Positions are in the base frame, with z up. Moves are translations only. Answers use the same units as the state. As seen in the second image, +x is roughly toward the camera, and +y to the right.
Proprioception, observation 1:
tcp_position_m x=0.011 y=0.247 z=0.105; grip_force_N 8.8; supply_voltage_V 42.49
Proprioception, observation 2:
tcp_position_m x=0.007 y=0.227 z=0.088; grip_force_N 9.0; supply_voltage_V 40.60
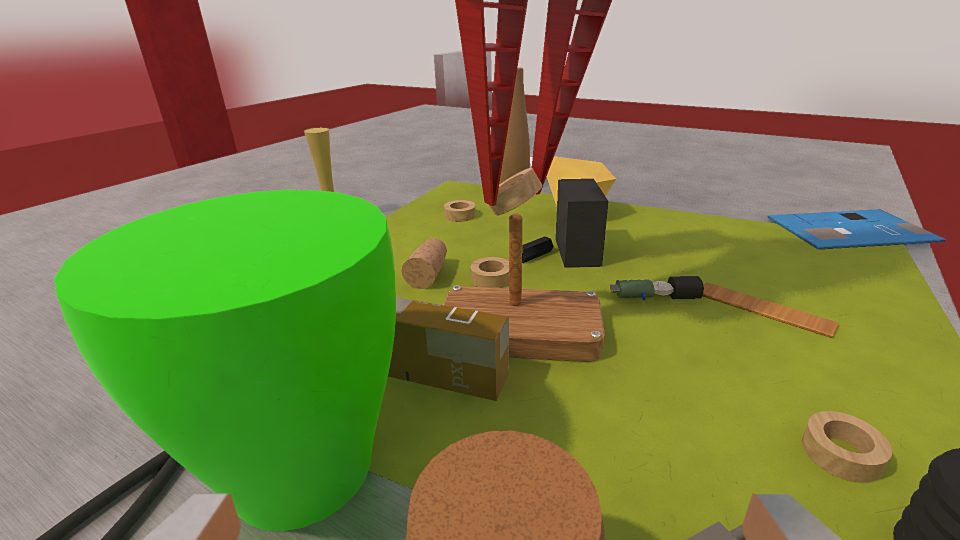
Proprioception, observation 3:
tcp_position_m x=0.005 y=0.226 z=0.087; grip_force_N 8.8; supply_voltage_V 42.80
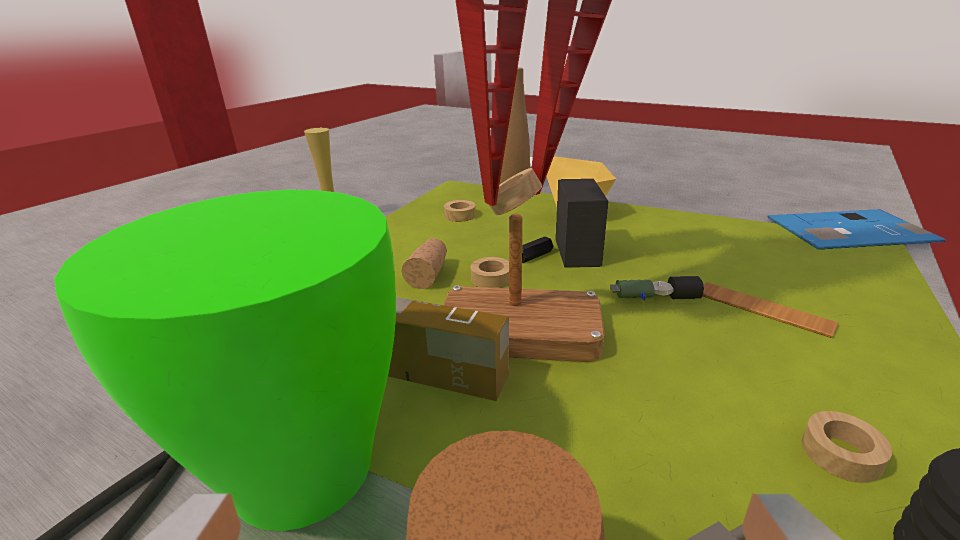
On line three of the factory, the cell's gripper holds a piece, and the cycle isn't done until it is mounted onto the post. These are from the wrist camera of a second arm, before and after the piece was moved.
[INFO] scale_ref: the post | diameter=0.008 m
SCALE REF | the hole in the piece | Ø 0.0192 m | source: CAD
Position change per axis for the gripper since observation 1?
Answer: x=-0.006 y=-0.021 z=-0.018
